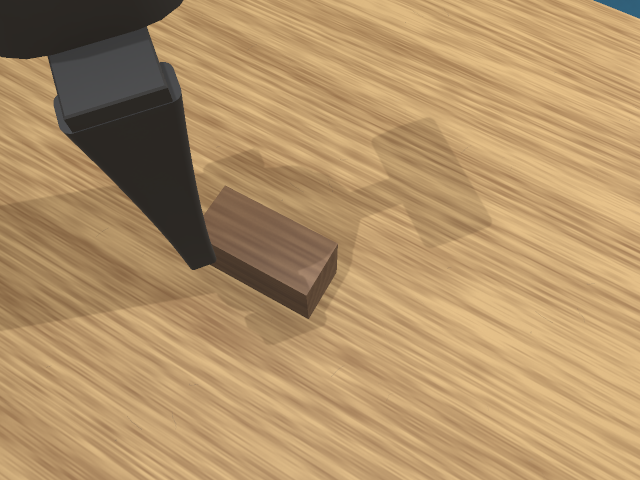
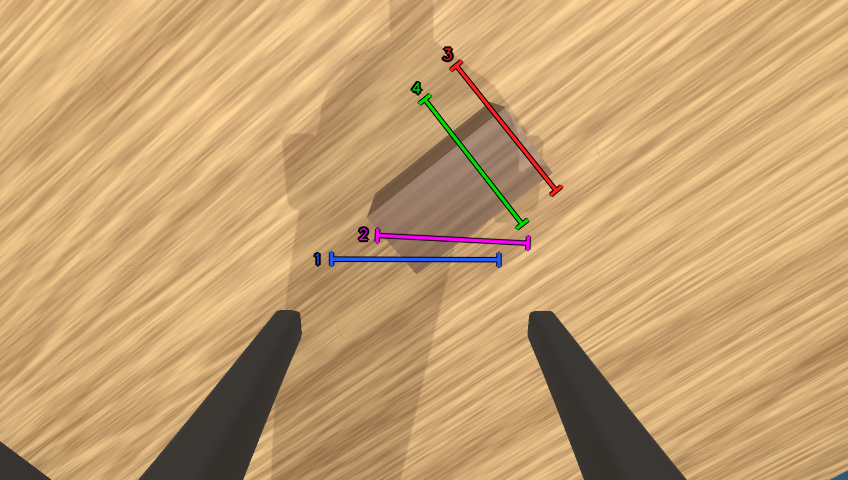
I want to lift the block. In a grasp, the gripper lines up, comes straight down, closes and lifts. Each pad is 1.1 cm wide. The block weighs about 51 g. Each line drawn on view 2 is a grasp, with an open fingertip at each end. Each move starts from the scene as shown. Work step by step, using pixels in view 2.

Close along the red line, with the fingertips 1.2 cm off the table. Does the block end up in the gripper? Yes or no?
Open fingertips: (456, 65) and (556, 190)
Way in: clear.
The fingers overlap it by 2.9 cm from their tips.
Width at the pads: 3.0 cm
Once gripped, the pads press on it head-on.
Weight: about 51 g
Center of mass: (454, 184), 3.2 cm horizontally from the middle of where it's gripped
The pads can hold that.
Answer: Yes

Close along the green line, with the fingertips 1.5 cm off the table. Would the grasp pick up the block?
Open fingertips: (424, 99) and (522, 224)
Way in: clear.
The fingers overlap it by 2.6 cm from their tips.
Width at the pads: 3.0 cm
Once gripped, the pads press on it head-on.
Weight: about 51 g
Center of mass: (454, 184), 1.2 cm horizontally from the middle of where it's gripped
The pads can hold that.
Answer: Yes.
